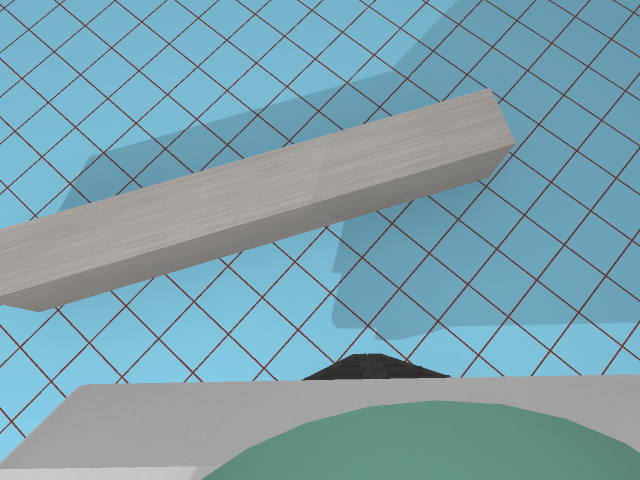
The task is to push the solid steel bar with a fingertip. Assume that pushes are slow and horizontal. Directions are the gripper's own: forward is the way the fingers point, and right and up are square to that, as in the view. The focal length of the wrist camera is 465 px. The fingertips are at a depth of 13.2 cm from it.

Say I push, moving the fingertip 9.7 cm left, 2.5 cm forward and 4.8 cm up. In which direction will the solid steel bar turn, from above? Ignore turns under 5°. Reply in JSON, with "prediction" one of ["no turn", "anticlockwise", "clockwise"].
{"prediction": "clockwise"}

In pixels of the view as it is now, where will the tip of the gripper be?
[55, 195]

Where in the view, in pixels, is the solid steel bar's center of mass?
[257, 203]

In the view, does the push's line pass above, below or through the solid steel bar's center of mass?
Below it

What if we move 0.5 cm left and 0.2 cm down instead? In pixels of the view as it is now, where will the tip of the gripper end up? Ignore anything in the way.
[348, 369]
